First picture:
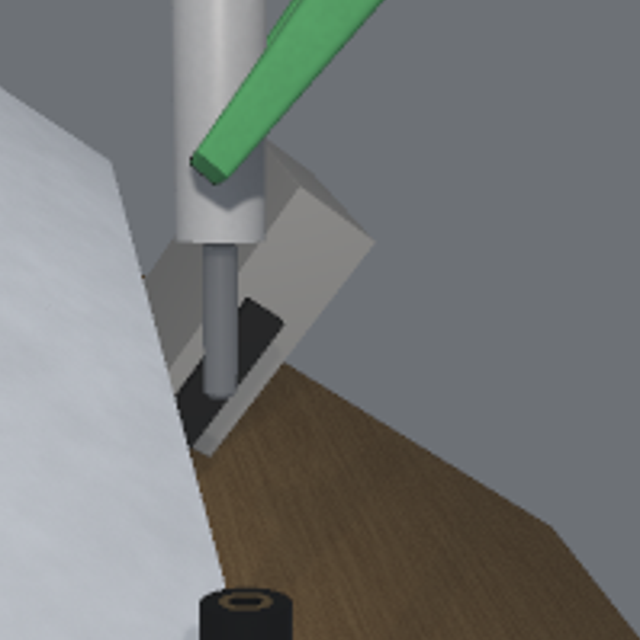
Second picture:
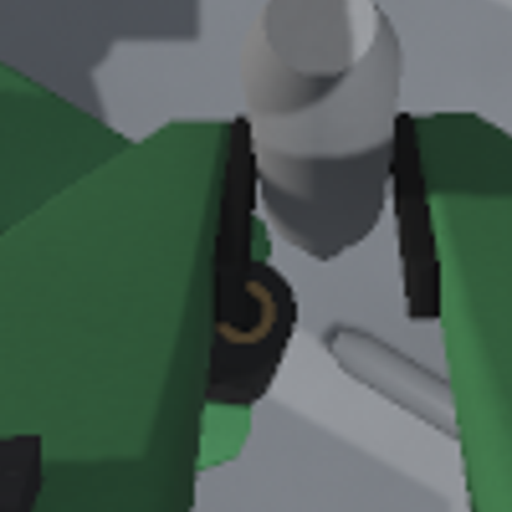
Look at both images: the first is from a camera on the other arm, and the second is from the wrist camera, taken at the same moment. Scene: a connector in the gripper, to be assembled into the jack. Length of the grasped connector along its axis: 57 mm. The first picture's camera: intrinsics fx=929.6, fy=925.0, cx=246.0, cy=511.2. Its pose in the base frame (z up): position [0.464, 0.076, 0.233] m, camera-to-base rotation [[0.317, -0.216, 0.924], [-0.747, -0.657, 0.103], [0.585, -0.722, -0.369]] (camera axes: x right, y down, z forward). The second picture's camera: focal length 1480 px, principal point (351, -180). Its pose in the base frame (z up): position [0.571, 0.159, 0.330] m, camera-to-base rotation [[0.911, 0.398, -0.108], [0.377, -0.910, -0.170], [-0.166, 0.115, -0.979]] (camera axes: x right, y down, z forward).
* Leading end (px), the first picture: (220, 396)
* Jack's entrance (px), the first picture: (245, 601)
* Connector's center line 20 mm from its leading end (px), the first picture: (219, 222)
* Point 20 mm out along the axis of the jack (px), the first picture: (244, 436)
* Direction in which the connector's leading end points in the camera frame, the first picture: [-0.01, 0.95, 0.32]
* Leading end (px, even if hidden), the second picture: (325, 239)
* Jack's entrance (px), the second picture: (244, 312)
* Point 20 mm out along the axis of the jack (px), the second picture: (253, 272)
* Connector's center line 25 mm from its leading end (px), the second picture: (323, 167)
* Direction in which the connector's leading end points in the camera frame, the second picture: [-0.01, 0.48, 0.88]
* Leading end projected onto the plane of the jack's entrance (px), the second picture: (305, 291)
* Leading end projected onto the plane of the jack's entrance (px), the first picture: (223, 586)
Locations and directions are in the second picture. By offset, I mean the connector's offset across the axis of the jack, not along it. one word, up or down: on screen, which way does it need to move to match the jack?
down
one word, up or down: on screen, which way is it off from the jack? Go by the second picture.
up
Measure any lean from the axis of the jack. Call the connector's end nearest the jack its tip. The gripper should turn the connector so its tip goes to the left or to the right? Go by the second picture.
So the tip goes to the left.
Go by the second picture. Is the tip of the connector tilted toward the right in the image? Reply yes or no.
yes
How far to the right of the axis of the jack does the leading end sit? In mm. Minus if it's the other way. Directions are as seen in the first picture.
-2.8
